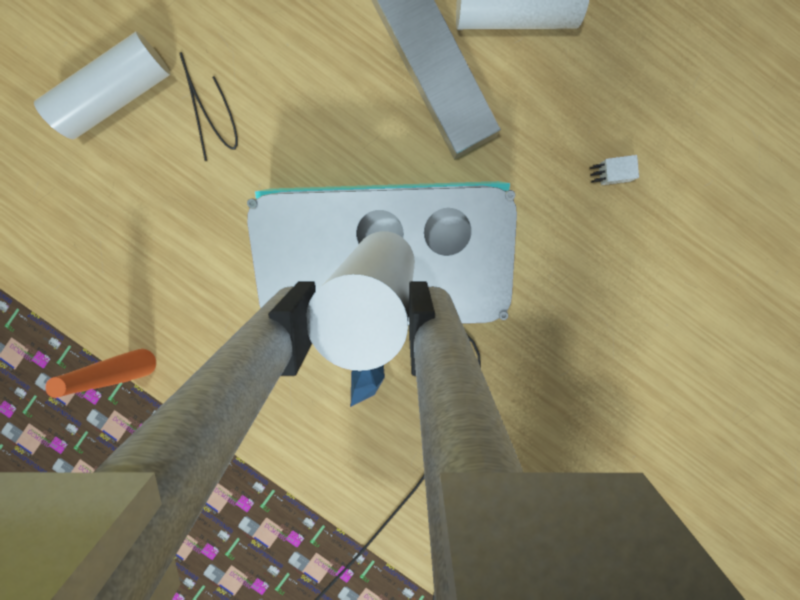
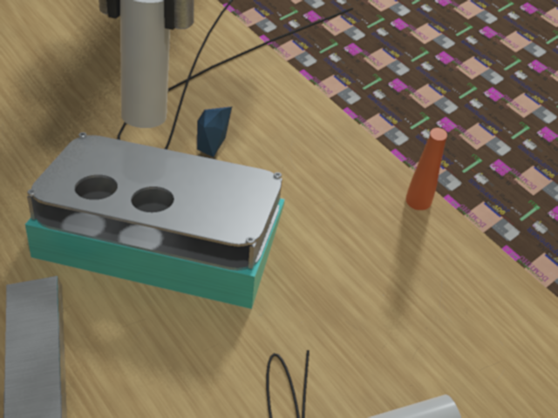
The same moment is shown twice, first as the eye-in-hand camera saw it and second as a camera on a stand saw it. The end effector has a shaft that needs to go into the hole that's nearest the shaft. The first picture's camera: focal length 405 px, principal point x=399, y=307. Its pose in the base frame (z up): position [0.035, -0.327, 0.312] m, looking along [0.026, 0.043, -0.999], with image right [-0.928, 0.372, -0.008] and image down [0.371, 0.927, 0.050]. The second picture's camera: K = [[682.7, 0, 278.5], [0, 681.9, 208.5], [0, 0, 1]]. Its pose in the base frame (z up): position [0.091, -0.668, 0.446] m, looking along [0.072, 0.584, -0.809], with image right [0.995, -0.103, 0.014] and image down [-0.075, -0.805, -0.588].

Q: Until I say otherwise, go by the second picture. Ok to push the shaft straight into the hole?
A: No. Tilt the shaft's rear end 3 deg left, pivoting on its tip. Shift the shaft 3.2 mm right and 5.7 mm towards the camera. Then slide it straight in.
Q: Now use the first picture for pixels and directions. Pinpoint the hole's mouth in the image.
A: x=379, y=234
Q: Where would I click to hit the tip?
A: x=384, y=261
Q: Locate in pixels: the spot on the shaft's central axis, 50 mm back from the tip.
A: x=371, y=290
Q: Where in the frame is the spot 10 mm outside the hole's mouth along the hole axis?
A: x=379, y=236
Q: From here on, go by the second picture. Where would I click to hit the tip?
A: x=143, y=115
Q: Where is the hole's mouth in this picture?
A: x=152, y=199
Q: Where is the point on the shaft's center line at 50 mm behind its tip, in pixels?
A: x=145, y=47
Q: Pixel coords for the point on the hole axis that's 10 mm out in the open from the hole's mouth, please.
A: x=152, y=188
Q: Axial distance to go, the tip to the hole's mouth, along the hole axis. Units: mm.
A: 66.9 mm
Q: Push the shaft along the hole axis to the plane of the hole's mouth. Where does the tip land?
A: x=147, y=194
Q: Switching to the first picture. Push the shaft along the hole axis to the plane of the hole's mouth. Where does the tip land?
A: x=388, y=240
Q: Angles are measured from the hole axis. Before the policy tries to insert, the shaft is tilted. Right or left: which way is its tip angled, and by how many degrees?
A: Right, 3 degrees
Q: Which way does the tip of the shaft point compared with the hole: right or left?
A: Right
